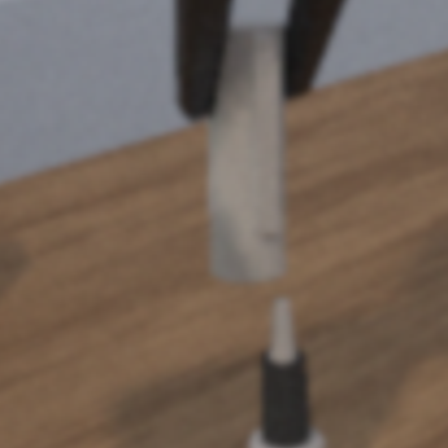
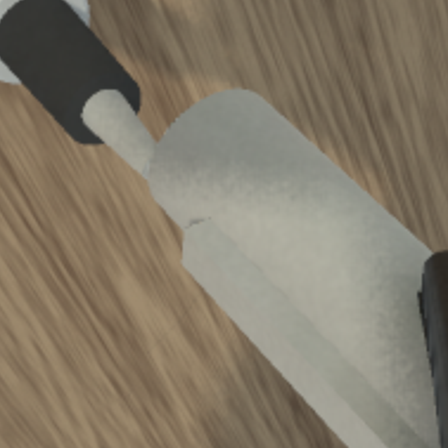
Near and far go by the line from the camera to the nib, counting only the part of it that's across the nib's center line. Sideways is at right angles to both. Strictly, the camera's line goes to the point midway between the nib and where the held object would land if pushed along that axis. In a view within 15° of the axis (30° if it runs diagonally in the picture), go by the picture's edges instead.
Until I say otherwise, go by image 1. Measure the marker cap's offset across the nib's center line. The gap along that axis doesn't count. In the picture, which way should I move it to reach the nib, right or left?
right
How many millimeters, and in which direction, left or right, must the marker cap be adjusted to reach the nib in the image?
5.4 mm, right
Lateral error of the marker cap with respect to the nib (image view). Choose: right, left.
Left
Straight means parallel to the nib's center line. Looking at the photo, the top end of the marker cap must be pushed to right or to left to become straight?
left
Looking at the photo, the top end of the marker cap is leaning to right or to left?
right
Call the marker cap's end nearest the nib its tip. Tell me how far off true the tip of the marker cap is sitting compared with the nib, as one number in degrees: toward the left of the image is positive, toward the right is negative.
2°
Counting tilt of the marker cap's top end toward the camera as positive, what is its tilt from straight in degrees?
-5°
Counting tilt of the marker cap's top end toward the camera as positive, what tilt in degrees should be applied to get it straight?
5°
